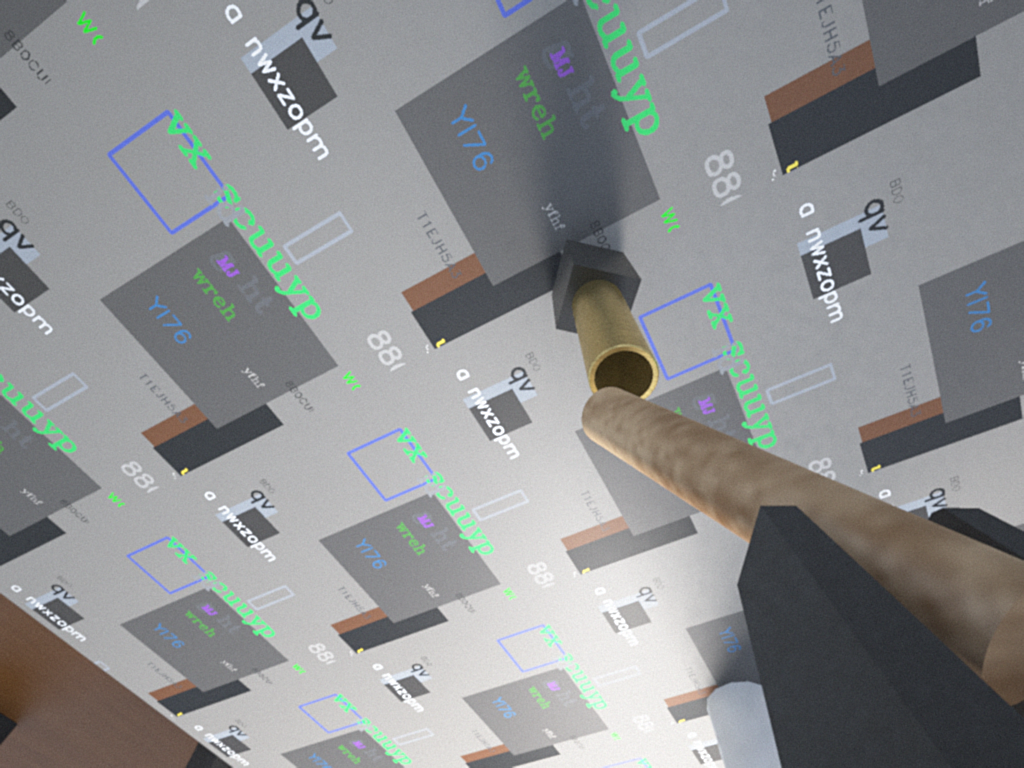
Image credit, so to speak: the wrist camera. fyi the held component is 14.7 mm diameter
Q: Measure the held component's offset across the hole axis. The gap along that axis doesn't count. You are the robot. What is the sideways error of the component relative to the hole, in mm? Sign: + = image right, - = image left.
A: -6.6 mm
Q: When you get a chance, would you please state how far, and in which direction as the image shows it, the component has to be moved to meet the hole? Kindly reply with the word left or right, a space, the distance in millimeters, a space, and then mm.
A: right 6.6 mm
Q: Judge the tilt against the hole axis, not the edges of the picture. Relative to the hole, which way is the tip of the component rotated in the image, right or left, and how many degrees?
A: Left, 24 degrees
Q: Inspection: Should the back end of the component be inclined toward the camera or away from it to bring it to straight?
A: The back end should be inclined 6° away from the camera.
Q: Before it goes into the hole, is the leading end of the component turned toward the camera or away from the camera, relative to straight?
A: away
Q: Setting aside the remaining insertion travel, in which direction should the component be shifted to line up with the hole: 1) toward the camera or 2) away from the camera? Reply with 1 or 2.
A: 1
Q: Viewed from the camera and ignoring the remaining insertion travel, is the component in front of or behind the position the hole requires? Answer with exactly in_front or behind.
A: behind
